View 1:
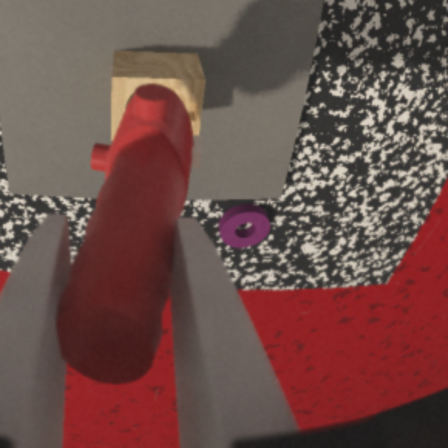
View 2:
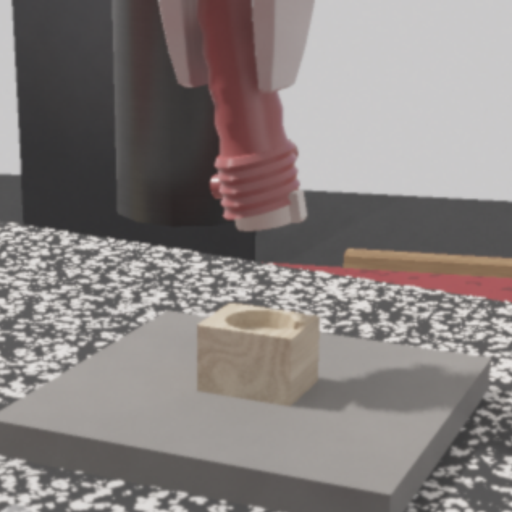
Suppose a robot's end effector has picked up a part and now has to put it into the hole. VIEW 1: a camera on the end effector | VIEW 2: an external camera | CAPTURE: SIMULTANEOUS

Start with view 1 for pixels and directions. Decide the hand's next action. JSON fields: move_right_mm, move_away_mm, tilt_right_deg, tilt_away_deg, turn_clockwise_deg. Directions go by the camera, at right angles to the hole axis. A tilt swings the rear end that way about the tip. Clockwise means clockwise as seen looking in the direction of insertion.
{"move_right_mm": 0.3, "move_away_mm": 8.3, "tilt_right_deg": 11, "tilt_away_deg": 1, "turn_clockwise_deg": 0}
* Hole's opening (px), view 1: (156, 111)
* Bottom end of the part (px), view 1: (158, 137)
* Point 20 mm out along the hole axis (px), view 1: (159, 144)
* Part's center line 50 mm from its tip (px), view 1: (122, 273)
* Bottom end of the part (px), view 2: (267, 223)
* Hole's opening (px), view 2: (259, 320)
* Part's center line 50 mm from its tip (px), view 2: (240, 57)
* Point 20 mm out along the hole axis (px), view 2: (260, 257)
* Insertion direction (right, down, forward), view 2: [-0.02, 0.93, 0.36]
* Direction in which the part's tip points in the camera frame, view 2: [0.16, 0.94, 0.29]
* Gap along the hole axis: 28.4 mm
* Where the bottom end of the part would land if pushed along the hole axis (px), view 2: (265, 312)
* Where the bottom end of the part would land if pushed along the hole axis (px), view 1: (153, 89)
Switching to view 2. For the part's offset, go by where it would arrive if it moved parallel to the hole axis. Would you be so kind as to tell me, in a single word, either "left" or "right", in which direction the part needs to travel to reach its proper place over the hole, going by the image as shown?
left
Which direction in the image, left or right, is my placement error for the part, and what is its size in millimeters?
Right, 1.8 mm
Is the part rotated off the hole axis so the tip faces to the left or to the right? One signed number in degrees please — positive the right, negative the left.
+10
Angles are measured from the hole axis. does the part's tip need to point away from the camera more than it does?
yes
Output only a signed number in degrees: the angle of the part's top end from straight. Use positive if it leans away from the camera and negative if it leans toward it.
4
